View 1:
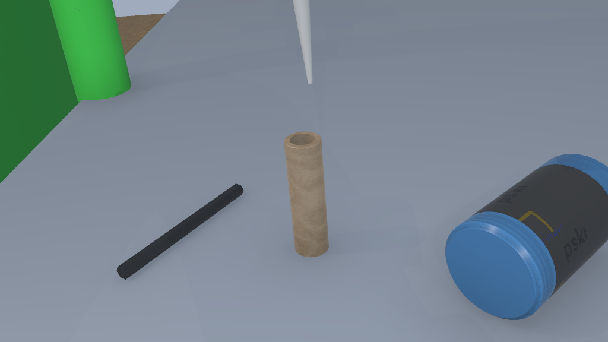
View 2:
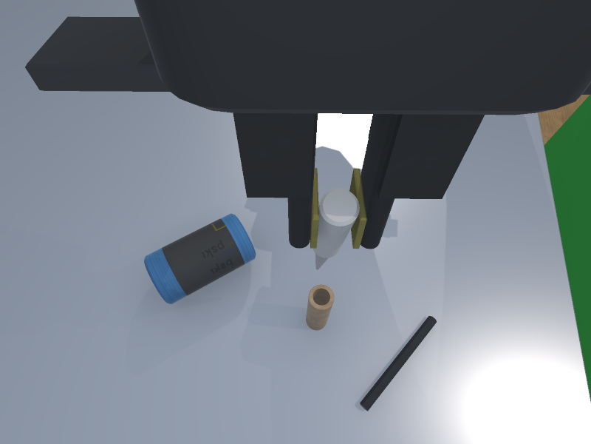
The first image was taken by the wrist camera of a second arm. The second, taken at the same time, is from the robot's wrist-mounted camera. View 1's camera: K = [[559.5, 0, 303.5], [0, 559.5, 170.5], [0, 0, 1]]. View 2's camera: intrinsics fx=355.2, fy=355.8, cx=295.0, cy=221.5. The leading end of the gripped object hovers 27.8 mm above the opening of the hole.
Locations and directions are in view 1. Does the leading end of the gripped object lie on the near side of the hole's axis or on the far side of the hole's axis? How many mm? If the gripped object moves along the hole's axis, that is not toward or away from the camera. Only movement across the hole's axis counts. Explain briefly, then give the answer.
View 1: tip at (310, 83), hole at (302, 139)
View 2: tip at (317, 268), hole at (321, 296)
Let g be the gap along the axis, d the offset away from view 1's camera, and s the offset to the right in view 1
s ≈ 5.1 mm
In view 1 it looks 21.7 mm out along the axis: 0.9 g + 0.44 d - 0.01 s = 21.7
In view 2 it looks 15.1 mm out along the axis: 0.31 g - 0.95 d - 0.1 s = 15.1
Solving: g = 27.8 mm, d = -7.4 mm
Answer: near side, 7.4 mm
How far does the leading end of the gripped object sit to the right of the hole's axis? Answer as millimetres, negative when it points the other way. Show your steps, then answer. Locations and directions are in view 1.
Tip at (310, 83), hole at (302, 139)
Gap along the axis ≈ 27.8 mm
Pushed straight in, it lands at (315, 146)
Its miss has a component of 12.0 px right
Scale that way ≈ 2.35 px/mm
Offset = 12.0 / 2.35 = 5.1 mm
Answer: +5.1
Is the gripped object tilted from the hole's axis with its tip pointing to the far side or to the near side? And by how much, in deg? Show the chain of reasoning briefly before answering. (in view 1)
If it were straight, the gripped object would be seen about 70° from end-on
It's seen about 81° from end-on
Its back end leans 81 - 70 = 11° to the far side, so its tip points to the near side
Answer: near side, 11°
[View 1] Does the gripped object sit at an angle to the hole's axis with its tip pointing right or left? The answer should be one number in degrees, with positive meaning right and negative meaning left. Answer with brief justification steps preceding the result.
Tip at (310, 83)
20 mm back along its center line: (304, 31)
If it were straight, that would be at (306, 33)
The difference has a component of 1.7 px left
At about 2.63 px/mm, that's 1.7 / 2.63 = 0.6 mm
Its back end leans asin(0.6 / 20) = 2° that way, so its tip points right
Answer: +2
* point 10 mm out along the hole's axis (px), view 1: (300, 117)
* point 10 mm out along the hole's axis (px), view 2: (322, 291)
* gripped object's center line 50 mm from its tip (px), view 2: (325, 247)
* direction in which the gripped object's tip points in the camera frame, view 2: [-0.01, 0.31, 0.95]
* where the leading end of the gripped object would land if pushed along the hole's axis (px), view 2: (314, 284)
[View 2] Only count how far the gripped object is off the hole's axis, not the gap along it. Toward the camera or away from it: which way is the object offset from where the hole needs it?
Away
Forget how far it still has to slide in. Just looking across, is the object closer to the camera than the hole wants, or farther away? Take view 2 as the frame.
farther away
